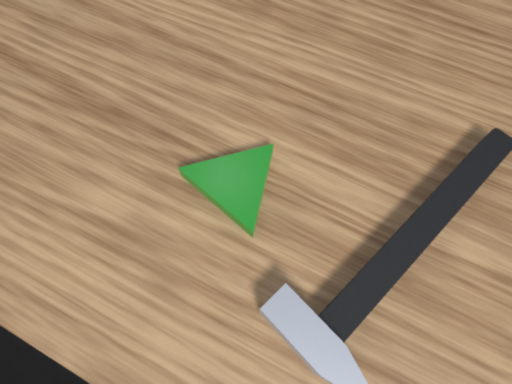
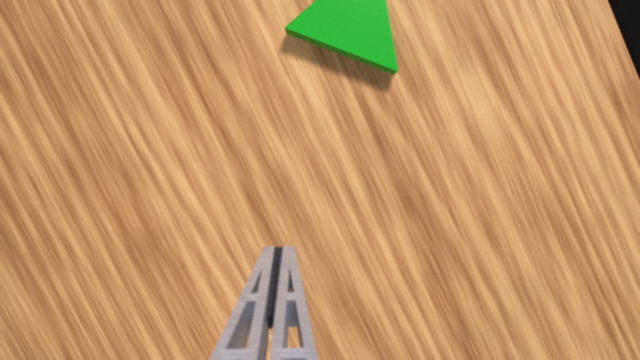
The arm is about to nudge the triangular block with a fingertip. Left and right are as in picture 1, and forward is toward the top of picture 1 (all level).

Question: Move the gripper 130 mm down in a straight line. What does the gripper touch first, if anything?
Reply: The table
